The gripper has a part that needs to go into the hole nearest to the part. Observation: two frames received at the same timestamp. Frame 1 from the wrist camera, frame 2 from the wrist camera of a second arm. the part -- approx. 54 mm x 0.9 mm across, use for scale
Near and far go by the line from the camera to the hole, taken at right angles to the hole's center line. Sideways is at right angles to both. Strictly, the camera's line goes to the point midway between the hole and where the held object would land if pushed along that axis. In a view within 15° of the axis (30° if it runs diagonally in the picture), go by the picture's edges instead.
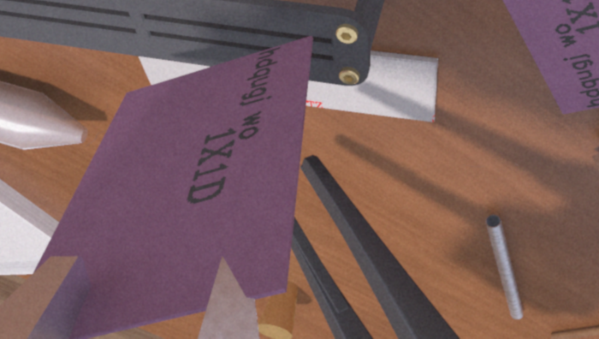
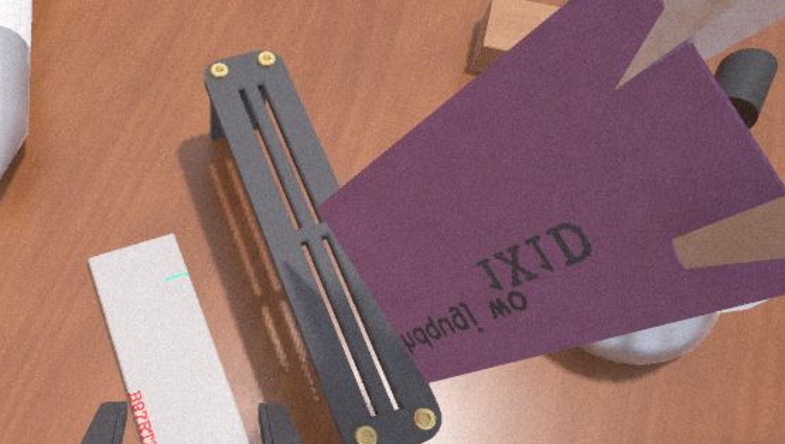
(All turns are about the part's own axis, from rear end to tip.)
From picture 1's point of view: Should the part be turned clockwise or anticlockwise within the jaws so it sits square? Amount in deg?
Clockwise, 18.6 degrees
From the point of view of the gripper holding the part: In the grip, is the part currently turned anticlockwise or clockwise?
Anticlockwise
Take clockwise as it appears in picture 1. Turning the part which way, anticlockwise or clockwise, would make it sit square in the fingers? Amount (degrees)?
Clockwise, 18.6 degrees
